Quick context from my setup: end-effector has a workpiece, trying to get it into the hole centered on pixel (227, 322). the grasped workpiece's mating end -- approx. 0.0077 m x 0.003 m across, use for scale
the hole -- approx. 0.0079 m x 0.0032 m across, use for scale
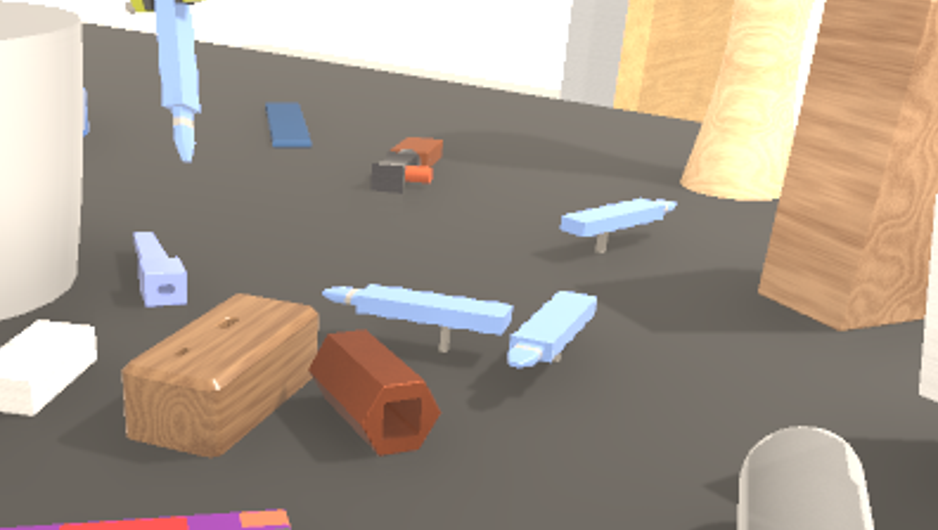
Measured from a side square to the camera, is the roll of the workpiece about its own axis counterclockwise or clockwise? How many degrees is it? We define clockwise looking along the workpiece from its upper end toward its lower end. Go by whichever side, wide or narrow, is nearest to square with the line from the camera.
Can't tell exactly from this view: probably between 47.0° clockwise and 11.0° clockwise. I'd look again from closer, or from another side.

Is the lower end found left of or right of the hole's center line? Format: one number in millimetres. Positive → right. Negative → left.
-9

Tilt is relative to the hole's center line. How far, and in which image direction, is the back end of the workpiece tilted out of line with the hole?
3.4° to the left

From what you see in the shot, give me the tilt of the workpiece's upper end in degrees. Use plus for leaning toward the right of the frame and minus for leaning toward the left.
-3.4°

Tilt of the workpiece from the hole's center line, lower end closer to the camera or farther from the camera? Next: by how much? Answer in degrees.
Closer, 22.9°

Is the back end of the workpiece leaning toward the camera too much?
No

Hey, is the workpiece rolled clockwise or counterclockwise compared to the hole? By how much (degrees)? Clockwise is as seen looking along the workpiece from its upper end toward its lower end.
Can't tell exactly from this view: probably between 4.0° clockwise and 32.0° counterclockwise. I'd look again from closer, or from another side.

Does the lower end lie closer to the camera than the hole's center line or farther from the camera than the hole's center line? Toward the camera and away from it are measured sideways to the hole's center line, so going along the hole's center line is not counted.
Farther

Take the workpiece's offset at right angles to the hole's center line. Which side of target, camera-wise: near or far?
Far.

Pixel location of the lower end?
x=186, y=161

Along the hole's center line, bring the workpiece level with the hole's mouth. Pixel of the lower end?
x=191, y=310

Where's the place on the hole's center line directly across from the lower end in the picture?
x=224, y=170
